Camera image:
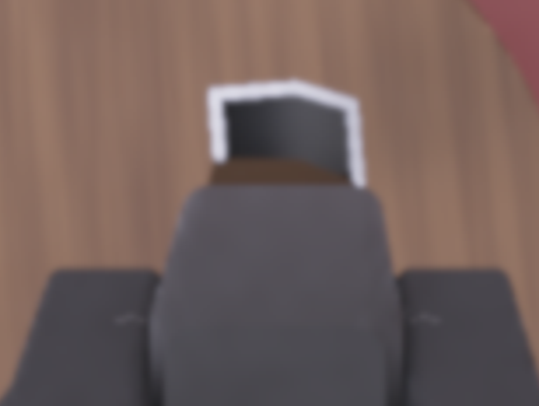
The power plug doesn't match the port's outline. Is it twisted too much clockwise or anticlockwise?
clockwise
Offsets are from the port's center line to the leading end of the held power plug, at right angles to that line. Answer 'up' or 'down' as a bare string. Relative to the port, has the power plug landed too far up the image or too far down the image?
down
